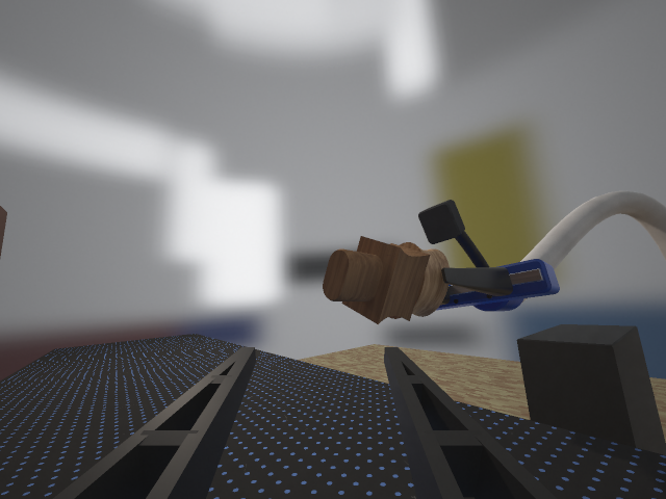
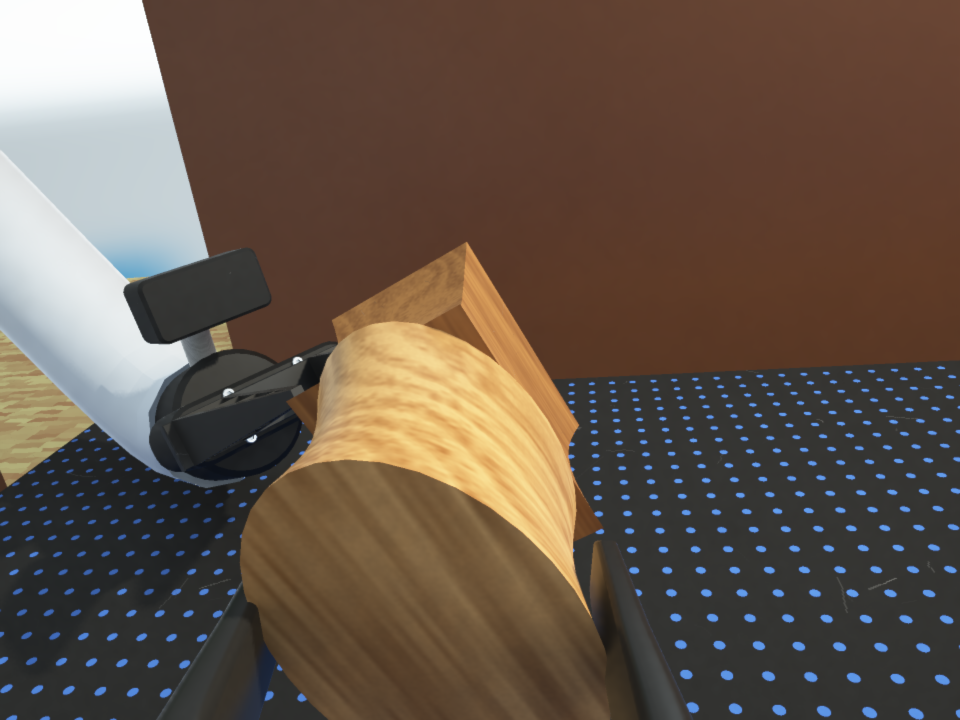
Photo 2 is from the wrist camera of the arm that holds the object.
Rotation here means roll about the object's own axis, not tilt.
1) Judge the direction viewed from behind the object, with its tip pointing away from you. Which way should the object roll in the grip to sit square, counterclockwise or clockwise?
clockwise
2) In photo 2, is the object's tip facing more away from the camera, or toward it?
away
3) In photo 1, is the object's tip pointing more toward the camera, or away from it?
toward
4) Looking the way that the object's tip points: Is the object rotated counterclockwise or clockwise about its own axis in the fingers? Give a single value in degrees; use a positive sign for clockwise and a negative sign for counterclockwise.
-31
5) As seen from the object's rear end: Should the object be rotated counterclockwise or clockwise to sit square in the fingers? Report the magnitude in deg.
31 degrees clockwise
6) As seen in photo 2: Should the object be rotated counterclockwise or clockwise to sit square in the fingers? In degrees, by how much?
31 degrees clockwise
